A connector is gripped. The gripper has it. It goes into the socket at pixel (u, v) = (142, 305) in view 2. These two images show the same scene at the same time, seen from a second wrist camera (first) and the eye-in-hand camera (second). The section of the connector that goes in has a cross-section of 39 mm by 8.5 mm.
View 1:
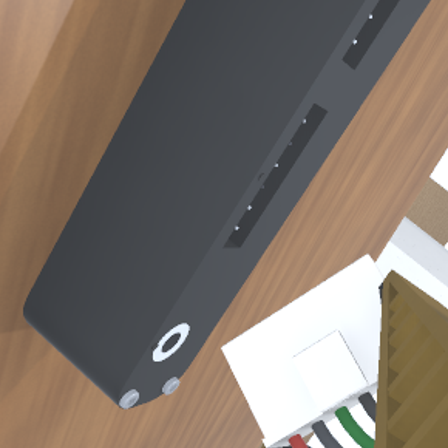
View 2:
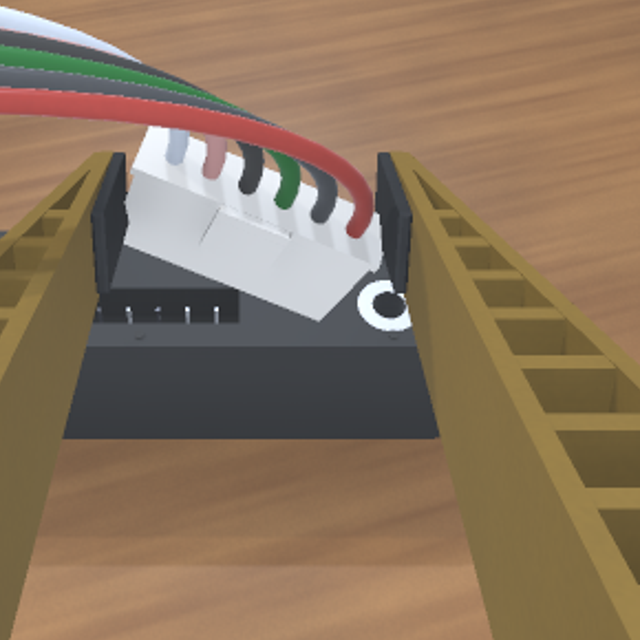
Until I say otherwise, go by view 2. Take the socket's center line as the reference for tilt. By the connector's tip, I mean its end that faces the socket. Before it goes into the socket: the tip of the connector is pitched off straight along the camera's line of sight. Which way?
Away from the lens

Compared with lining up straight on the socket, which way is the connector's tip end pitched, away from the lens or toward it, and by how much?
Away from the lens, 17°

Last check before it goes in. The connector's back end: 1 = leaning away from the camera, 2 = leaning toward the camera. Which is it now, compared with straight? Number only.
2

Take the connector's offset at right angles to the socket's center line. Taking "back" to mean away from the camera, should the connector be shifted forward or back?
back

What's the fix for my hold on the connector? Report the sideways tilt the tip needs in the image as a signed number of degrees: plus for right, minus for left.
14°

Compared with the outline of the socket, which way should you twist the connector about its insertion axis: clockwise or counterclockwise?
Twist it counterclockwise.

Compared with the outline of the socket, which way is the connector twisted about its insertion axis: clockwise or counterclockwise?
It's twisted clockwise.

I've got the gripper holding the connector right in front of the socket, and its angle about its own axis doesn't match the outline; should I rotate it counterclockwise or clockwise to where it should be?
Rotate it 14° counterclockwise.

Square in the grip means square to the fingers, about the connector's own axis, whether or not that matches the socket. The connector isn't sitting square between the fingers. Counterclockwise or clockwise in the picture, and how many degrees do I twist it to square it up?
Counterclockwise, 16°

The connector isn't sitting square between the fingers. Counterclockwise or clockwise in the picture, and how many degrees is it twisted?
Clockwise, 16°

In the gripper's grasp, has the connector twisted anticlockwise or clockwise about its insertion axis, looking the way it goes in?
Clockwise

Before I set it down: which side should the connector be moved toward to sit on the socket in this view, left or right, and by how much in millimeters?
Left, 15.8 millimeters

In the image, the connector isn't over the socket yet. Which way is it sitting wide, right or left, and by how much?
Right, 15.8 mm
